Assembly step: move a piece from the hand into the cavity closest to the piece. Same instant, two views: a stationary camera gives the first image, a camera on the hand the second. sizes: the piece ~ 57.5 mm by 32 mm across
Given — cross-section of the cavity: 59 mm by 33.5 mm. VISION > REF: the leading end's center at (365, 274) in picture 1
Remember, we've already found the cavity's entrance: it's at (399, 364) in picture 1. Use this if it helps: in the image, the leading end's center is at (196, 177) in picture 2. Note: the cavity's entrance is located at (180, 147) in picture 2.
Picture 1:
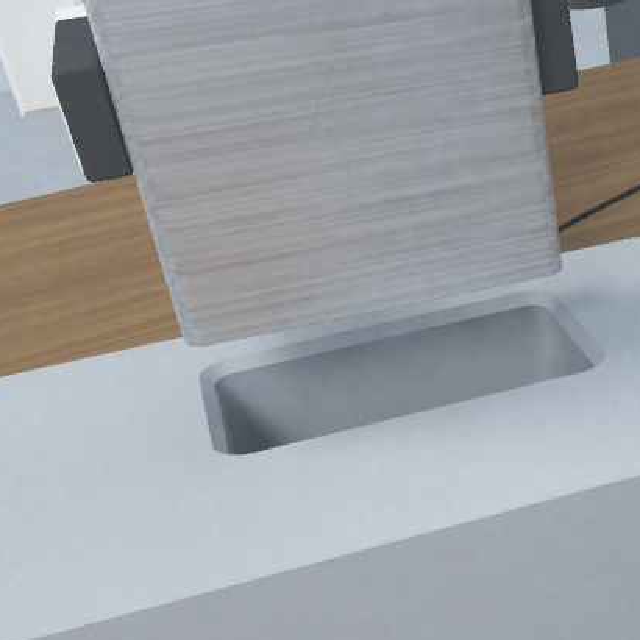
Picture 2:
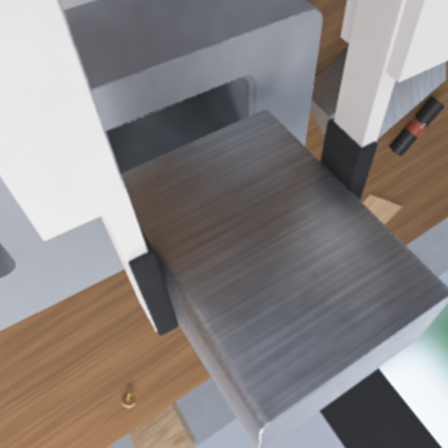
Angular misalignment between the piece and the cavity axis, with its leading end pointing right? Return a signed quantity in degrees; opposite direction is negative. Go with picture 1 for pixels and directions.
-1
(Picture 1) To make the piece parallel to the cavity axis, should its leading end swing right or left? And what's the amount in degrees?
Right, 1°
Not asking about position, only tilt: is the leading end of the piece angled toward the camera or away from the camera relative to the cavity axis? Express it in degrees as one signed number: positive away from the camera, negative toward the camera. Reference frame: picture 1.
0
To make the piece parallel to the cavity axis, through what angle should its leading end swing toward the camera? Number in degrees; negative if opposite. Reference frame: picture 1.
0
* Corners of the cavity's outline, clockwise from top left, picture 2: (85, 144), (251, 77), (251, 149), (113, 212)
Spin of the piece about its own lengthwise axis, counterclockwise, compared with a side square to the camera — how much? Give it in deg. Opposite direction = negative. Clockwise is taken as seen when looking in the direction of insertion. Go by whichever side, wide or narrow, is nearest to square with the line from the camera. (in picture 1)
6
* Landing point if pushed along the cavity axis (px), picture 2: (174, 148)
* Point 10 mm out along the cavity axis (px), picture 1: (386, 308)
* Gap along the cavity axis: 16 mm
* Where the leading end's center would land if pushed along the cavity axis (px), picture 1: (386, 365)
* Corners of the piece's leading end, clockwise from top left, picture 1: (172, 276), (512, 212), (567, 272), (185, 350)
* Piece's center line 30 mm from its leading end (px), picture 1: (324, 79)
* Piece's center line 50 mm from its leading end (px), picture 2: (286, 290)
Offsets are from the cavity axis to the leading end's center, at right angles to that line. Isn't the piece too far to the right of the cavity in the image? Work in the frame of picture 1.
No
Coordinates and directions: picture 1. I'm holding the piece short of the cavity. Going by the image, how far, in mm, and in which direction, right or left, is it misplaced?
2 mm, left
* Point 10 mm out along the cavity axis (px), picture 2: (193, 165)
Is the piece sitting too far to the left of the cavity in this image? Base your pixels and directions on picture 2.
Yes
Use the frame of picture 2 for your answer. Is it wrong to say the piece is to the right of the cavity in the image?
Yes
